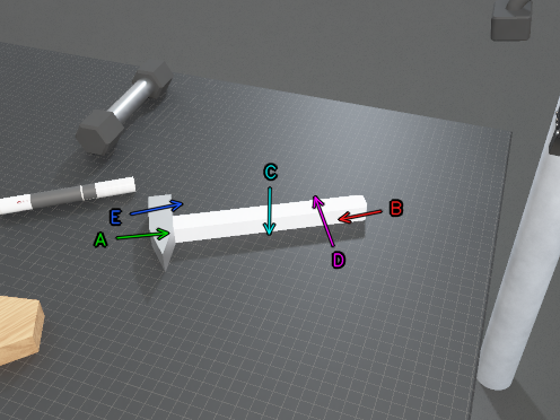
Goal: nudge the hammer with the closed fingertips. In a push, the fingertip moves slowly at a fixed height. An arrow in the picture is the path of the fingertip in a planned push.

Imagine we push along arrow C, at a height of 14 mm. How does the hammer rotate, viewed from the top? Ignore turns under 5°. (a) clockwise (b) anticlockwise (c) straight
a
